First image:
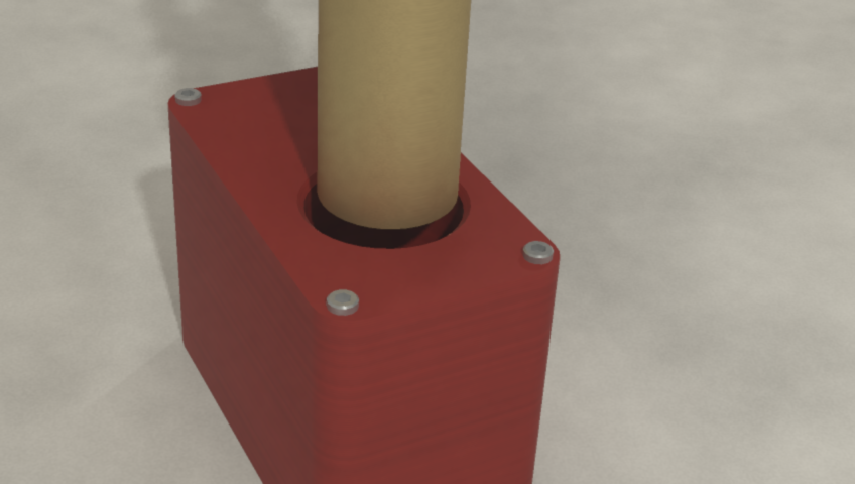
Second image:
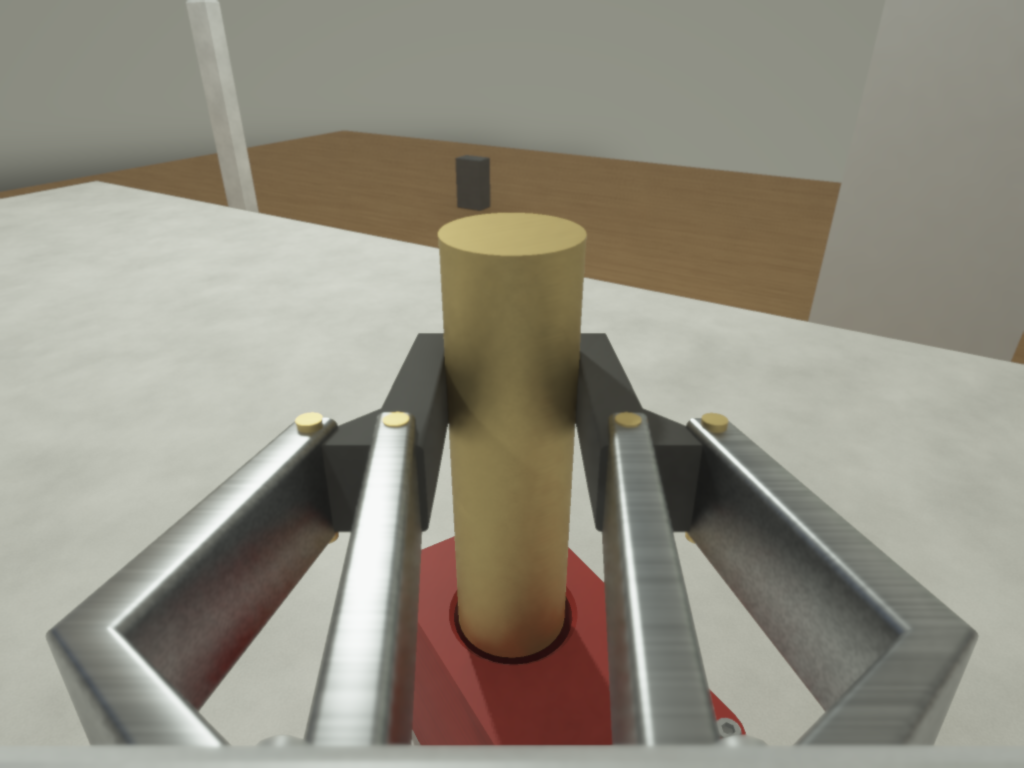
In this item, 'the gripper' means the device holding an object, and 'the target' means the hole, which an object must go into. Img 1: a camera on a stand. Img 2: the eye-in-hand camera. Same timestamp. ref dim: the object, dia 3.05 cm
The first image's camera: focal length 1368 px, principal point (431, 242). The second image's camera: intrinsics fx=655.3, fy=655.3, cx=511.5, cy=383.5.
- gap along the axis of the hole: 1.3 mm
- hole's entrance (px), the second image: (513, 610)

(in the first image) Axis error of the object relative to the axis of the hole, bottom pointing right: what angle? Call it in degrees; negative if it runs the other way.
0
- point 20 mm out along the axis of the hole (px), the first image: (387, 118)

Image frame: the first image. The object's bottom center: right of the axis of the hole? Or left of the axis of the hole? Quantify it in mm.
right, 0.7 mm

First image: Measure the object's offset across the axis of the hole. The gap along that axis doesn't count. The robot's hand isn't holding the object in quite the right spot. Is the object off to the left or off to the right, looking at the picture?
It's off to the right.

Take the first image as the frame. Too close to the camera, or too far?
Too far.

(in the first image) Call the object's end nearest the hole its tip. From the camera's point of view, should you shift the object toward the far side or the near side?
The near side
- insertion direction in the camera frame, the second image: [0.00, 0.87, 0.49]
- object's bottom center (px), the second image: (511, 612)
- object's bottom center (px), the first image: (387, 190)
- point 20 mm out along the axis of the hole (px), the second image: (513, 559)
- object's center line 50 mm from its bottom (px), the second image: (511, 473)
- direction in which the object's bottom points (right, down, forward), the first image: [-0.05, 0.83, 0.55]
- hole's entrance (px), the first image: (384, 200)
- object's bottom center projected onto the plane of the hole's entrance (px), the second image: (511, 615)
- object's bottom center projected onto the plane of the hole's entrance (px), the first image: (387, 195)
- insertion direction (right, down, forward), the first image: [-0.05, 0.83, 0.55]
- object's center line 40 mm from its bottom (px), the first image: (393, 20)

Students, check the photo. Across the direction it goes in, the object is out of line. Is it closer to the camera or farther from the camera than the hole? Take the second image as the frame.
Closer

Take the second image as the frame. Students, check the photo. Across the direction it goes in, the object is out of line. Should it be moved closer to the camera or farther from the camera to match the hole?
Farther
